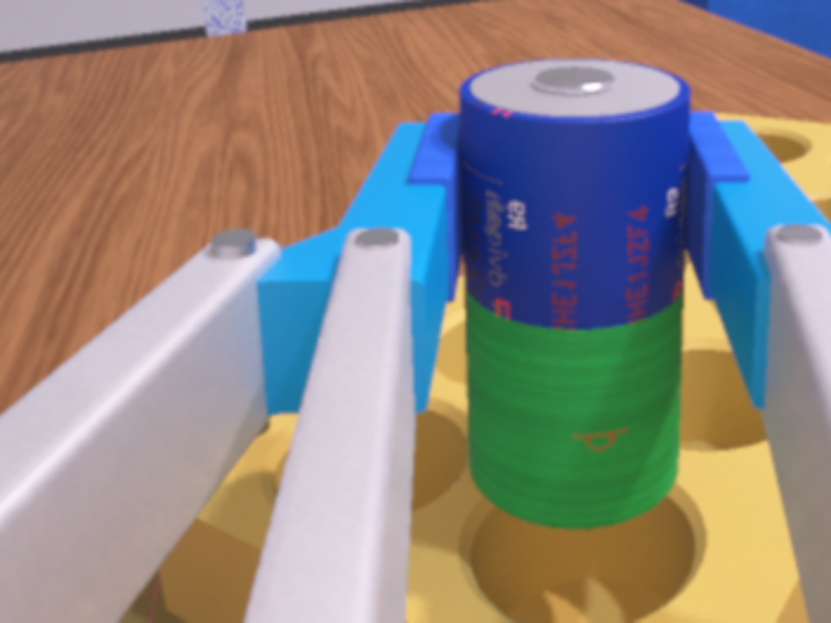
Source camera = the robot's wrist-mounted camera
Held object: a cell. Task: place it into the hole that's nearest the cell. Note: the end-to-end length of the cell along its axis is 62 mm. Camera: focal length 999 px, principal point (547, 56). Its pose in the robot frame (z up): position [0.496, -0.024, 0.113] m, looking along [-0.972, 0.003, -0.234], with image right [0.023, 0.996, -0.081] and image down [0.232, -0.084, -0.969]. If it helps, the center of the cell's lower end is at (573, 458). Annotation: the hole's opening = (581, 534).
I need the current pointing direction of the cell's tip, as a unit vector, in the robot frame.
[-0.01, -0.08, -1.00]

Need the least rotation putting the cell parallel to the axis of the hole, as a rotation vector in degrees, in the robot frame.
[4, 0, 0]

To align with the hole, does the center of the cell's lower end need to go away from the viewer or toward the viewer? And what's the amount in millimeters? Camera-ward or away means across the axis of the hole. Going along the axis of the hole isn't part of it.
8 mm toward

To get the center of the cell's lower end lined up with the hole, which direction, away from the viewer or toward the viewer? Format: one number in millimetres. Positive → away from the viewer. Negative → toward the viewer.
-8

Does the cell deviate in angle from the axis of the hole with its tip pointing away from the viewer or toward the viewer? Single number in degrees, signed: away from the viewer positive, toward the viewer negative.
0

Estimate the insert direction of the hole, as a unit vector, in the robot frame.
[0.00, 0.00, -1.00]

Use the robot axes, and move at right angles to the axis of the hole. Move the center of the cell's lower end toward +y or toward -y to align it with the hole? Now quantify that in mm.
0 mm

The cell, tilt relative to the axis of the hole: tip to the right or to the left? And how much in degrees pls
4° left

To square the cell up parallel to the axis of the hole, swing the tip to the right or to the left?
Right

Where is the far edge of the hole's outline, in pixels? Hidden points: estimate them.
(575, 463)

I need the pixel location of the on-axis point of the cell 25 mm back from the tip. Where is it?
(574, 314)

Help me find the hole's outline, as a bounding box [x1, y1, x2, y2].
[469, 463, 695, 622]

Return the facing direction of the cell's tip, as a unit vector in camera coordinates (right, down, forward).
[0.00, 0.97, 0.24]

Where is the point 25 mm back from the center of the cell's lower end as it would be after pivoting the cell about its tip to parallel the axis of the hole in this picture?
(561, 314)

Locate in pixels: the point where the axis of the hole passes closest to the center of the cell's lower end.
(577, 489)

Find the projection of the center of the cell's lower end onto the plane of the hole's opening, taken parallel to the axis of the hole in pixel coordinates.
(577, 501)
